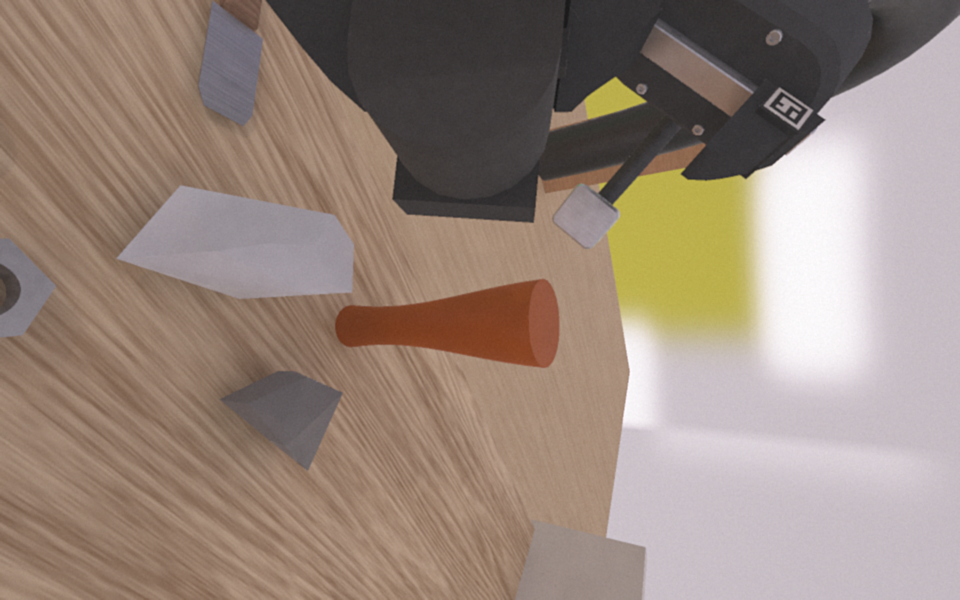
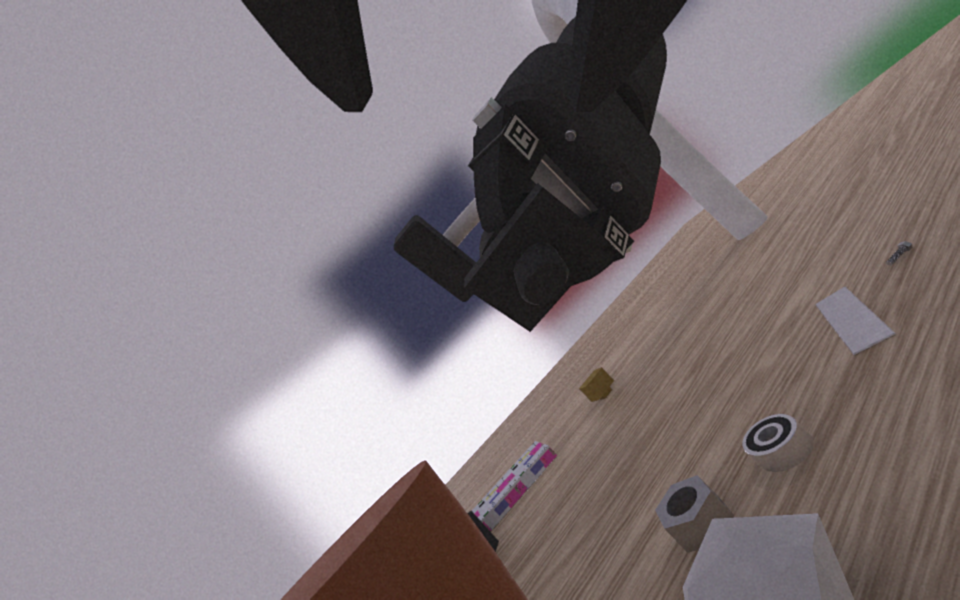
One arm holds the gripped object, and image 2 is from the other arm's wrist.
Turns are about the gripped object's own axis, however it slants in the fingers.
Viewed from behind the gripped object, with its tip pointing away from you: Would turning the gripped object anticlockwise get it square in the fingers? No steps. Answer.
yes
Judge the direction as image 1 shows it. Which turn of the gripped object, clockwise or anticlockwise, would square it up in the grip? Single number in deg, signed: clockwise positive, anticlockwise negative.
-5.3
